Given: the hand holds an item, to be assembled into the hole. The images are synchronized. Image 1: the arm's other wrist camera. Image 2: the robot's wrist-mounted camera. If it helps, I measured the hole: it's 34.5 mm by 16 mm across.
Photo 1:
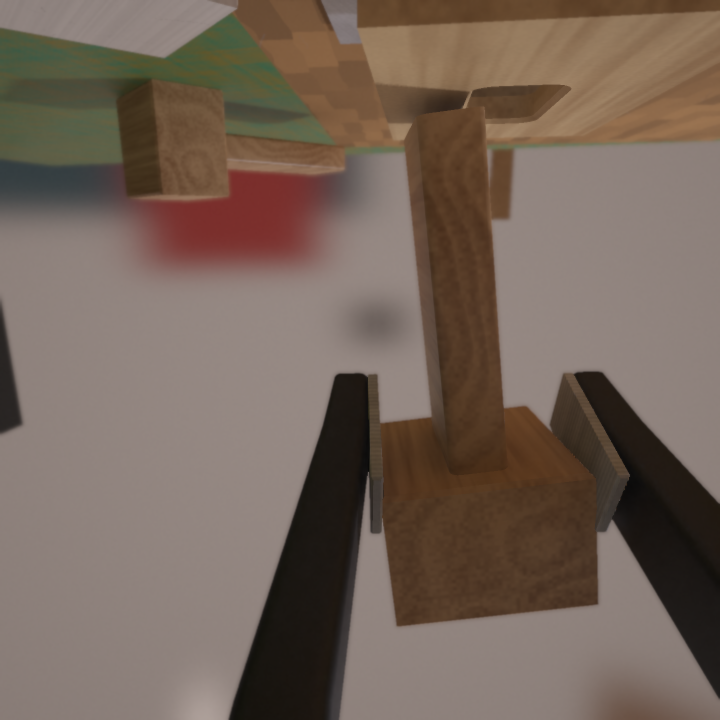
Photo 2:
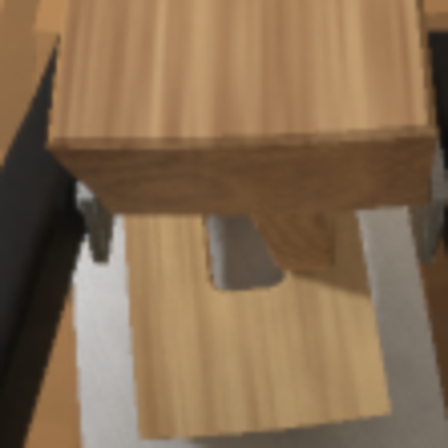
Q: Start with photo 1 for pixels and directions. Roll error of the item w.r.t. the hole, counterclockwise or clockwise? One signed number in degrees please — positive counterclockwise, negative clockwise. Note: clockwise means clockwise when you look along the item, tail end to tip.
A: -6

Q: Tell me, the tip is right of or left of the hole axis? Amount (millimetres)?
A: Left, 13.6 mm

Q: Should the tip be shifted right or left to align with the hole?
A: Right

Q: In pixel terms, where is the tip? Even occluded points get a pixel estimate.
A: (439, 126)

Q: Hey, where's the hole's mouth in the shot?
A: (506, 107)

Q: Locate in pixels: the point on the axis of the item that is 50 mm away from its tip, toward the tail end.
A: (458, 356)

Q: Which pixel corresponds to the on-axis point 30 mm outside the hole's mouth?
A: (498, 257)

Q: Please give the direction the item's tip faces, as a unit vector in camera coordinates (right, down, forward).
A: [-0.13, -0.96, -0.24]

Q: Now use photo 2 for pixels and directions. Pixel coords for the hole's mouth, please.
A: (242, 215)

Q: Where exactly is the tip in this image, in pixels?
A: (304, 202)

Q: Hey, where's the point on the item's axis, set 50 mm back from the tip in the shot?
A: (281, 126)

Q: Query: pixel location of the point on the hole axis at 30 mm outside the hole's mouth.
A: (240, 175)

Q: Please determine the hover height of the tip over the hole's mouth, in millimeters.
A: 3.0 mm

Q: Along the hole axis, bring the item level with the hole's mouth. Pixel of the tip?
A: (303, 206)

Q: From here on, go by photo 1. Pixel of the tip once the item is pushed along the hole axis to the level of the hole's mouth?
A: (439, 110)
